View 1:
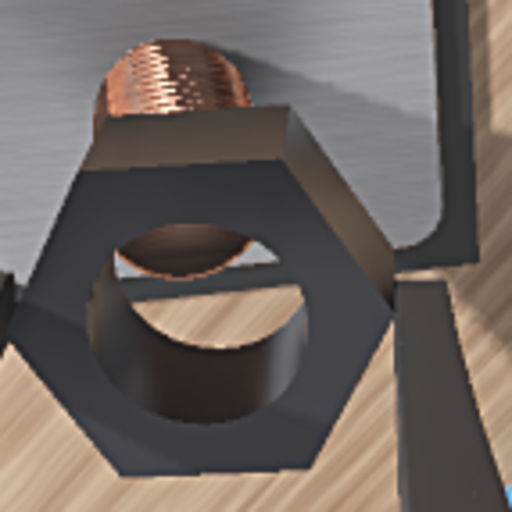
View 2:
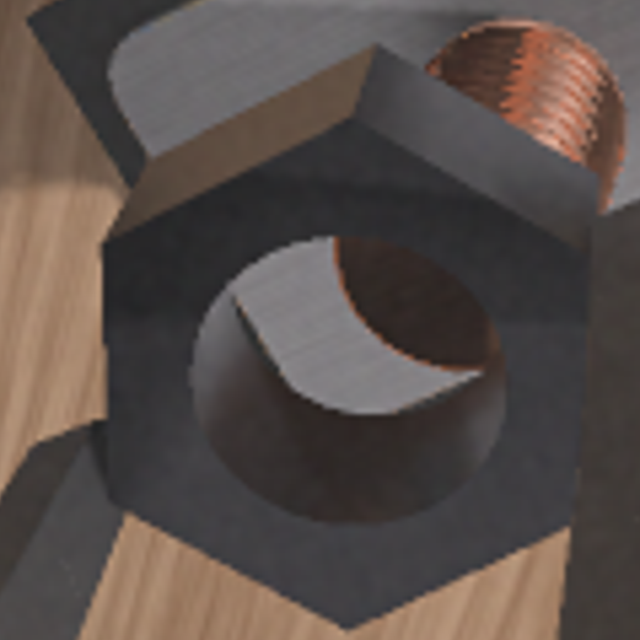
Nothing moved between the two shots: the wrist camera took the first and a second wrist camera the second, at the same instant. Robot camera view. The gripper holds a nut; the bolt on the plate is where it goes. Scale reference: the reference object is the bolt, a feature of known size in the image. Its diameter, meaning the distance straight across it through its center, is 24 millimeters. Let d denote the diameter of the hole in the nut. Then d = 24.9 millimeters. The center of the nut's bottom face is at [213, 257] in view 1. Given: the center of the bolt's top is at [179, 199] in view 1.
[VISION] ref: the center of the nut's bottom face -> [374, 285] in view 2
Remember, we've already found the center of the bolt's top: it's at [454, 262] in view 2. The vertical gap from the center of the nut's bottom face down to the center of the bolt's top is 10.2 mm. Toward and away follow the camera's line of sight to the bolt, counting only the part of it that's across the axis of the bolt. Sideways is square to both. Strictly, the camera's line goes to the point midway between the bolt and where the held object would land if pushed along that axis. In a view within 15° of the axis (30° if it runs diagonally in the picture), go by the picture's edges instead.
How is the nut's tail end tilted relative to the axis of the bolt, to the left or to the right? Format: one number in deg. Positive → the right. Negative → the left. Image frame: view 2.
6

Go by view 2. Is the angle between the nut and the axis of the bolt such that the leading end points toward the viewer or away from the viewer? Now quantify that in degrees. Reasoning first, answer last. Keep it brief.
If it were straight, the nut would be seen about 28° from end-on
It's seen about 23° from end-on
Its tail end leans 28 - 23 = 5° toward the viewer, so its leading end points away from the viewer
Final answer: Away, 5°

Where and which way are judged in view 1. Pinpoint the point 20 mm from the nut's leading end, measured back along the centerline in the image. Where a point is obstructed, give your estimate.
[197, 325]

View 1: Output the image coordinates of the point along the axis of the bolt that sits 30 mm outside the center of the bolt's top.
[187, 295]

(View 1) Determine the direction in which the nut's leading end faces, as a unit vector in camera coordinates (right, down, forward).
[-0.01, -0.31, 0.95]

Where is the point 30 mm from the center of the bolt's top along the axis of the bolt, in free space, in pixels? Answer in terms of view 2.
[381, 418]

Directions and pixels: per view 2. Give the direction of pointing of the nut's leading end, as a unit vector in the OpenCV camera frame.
[-0.01, -0.31, 0.95]

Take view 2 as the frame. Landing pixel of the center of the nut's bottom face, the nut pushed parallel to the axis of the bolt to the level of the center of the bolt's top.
[399, 238]

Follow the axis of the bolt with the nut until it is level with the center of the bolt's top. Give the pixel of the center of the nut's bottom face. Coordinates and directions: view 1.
[209, 226]
